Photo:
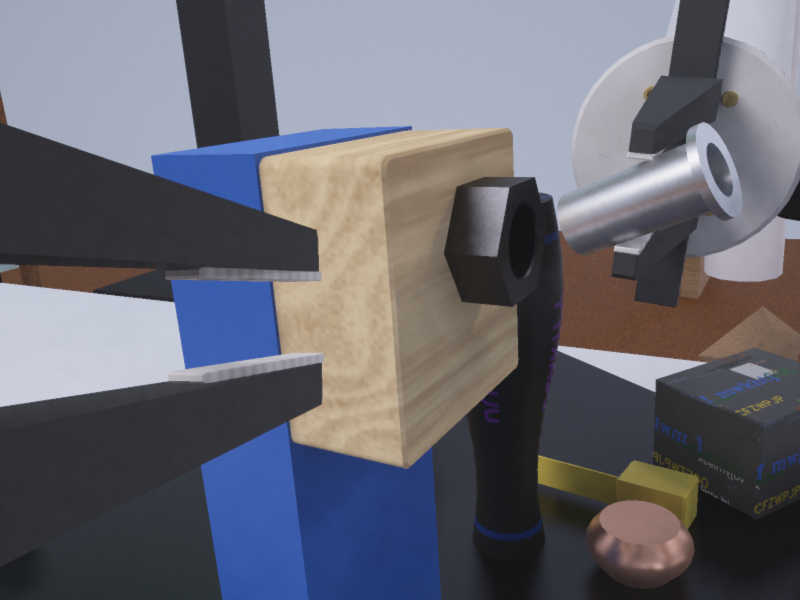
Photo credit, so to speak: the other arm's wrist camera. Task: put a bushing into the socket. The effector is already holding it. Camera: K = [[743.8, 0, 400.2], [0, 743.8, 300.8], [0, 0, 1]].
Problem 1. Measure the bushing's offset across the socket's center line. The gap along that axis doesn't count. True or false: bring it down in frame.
True

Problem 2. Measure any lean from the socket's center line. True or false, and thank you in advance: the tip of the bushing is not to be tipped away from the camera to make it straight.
True

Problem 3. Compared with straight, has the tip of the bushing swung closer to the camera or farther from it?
farther

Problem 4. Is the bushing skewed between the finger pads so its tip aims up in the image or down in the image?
Down

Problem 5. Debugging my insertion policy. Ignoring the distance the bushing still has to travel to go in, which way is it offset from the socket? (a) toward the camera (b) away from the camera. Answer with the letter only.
b

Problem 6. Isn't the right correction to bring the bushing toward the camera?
Yes

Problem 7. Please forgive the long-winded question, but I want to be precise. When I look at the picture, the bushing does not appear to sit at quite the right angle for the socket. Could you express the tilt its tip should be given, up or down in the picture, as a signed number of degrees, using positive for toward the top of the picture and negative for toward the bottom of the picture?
+21°

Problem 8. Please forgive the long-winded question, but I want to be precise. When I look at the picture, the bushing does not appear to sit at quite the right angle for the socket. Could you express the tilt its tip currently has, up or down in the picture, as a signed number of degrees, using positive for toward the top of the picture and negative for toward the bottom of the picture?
-21°
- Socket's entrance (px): x=523, y=241
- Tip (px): x=576, y=224
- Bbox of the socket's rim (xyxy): [509, 203, 537, 277]
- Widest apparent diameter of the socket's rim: 74 px
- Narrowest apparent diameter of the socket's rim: 27 px
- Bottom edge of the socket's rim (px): x=521, y=278
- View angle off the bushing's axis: 63°
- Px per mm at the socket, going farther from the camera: 1.6
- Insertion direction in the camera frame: [-0.86, -0.09, 0.50]
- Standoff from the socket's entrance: 11.3 mm
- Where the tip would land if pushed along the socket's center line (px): x=529, y=223
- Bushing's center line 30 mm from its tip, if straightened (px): x=717, y=230
